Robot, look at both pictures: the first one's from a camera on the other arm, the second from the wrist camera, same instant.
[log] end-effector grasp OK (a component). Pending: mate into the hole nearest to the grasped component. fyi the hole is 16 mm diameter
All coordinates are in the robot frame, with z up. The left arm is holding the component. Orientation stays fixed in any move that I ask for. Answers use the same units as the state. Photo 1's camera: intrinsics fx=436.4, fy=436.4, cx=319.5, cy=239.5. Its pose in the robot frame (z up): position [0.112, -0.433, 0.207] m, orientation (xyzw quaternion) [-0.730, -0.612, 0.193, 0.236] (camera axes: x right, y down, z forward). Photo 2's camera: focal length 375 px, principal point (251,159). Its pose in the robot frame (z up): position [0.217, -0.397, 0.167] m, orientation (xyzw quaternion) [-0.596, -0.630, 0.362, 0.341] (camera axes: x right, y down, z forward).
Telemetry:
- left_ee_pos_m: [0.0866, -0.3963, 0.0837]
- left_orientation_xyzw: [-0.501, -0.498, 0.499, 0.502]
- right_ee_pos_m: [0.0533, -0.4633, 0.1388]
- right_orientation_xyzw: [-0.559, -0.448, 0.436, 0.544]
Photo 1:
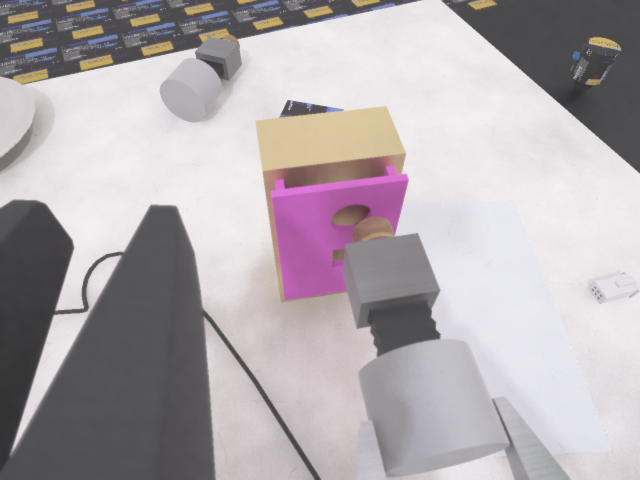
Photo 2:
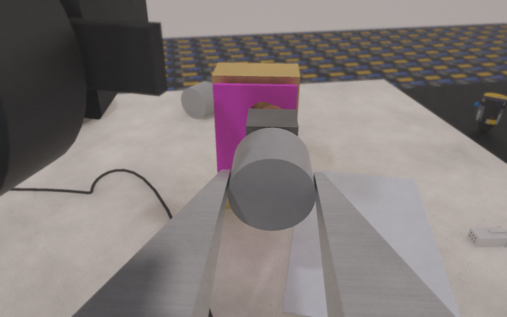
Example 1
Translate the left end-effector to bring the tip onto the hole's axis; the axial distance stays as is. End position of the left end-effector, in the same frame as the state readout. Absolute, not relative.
[0.0866, -0.4016, 0.0814]

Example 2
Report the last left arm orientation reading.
[-0.501, -0.498, 0.499, 0.502]

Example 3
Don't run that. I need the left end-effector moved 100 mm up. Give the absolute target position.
[0.0866, -0.3963, 0.1837]
